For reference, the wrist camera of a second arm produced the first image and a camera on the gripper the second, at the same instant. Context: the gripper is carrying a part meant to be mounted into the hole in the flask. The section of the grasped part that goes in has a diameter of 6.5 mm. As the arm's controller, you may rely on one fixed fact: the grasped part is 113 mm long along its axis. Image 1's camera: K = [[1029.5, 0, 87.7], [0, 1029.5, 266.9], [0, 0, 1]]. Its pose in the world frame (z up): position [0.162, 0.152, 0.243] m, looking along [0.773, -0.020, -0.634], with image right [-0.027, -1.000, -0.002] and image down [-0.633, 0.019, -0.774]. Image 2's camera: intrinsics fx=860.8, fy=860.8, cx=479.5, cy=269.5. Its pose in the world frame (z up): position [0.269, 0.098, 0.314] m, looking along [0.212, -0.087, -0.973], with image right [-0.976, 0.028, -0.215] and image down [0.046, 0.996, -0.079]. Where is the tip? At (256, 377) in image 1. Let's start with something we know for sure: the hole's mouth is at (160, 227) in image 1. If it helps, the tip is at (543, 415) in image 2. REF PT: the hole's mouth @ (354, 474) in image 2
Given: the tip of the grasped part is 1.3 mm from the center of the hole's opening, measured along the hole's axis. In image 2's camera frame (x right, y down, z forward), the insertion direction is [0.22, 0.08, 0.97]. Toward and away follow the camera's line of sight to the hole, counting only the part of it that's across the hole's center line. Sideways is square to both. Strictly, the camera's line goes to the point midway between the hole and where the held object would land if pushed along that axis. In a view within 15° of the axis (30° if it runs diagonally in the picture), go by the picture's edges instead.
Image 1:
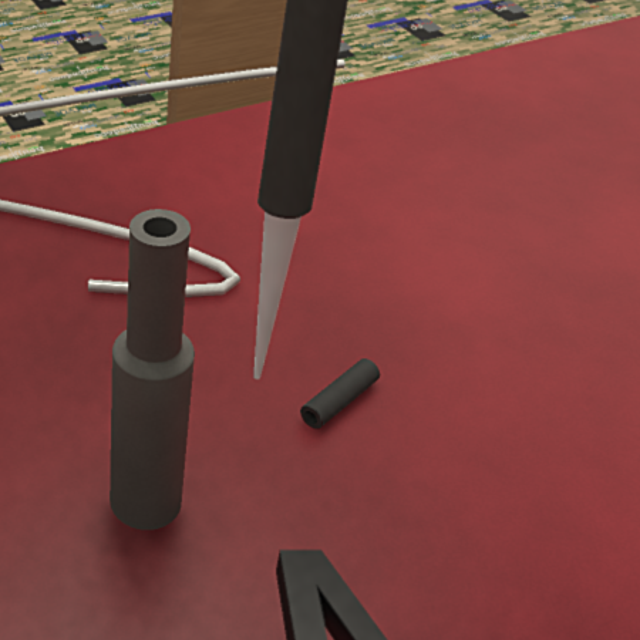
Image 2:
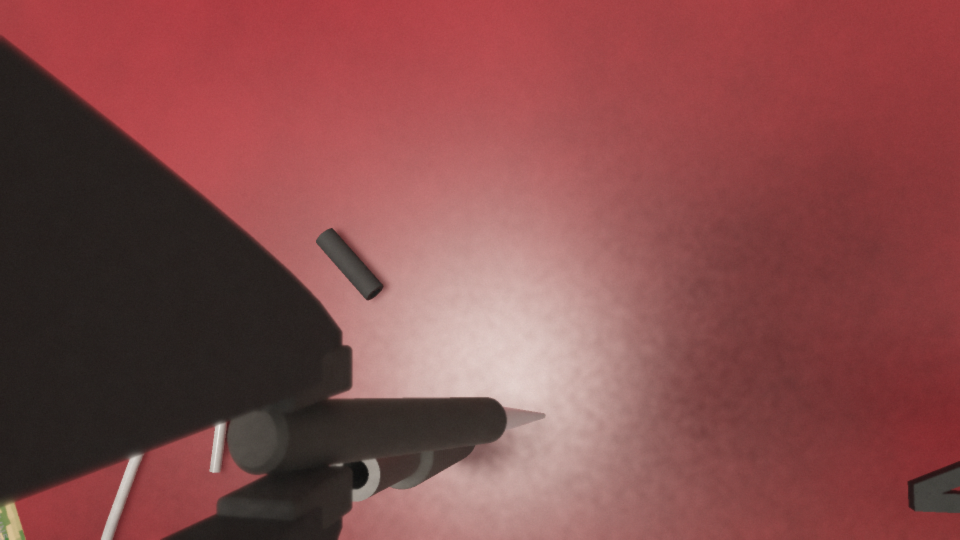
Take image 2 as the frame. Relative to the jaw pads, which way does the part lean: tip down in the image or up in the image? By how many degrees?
down, 7 deg
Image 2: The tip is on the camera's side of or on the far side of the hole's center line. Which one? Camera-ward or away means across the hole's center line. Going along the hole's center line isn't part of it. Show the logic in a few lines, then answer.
Image 2: tip at (543, 415), hole at (354, 474)
Image 1: tip at (256, 377), hole at (160, 227)
Let g be the gap along the axis, d the offset away from image 2's camera, and s the offset downward in image 2
s ≈ 6.9 mm
In image 2 it looks -47.5 mm out along the axis: 0.38 g + 0.92 d - 0.04 s = -47.5
In image 1 it looks -27.9 mm out along the axis: 0.8 g + 0.52 d - 0.3 s = -27.9
Solving: g = 1.5 mm, d = -51.9 mm
=> camera's side
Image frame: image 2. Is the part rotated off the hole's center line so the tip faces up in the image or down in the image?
down
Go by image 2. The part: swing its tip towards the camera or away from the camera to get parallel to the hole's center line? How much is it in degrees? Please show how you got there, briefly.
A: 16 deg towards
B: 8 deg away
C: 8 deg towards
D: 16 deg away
Tip at (543, 415)
50 mm back along its center line: (458, 422)
If it were straight, that would be at (505, 438)
The difference has a component of 36.7 px away from the camera
At about 5.09 px/mm, that's 36.7 / 5.09 = 7.2 mm
Its tail end leans asin(7.2 / 50) = 8° that way, so its tip points towards the camera
=> B
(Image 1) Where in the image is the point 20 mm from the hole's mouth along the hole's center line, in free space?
(163, 153)
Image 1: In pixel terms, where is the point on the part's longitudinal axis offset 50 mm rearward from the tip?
(296, 132)
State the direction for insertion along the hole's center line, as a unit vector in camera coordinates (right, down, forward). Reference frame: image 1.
[0.00, 0.77, 0.63]
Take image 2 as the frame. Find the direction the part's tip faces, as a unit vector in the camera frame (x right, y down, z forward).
[0.39, 0.13, 0.91]
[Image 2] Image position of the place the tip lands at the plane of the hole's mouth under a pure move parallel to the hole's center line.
(544, 415)
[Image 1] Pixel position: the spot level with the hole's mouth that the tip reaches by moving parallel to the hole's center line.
(256, 381)
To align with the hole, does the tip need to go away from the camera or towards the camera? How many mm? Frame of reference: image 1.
away, 46.7 mm
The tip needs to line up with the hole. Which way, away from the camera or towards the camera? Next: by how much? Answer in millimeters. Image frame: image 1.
away, 46.7 mm
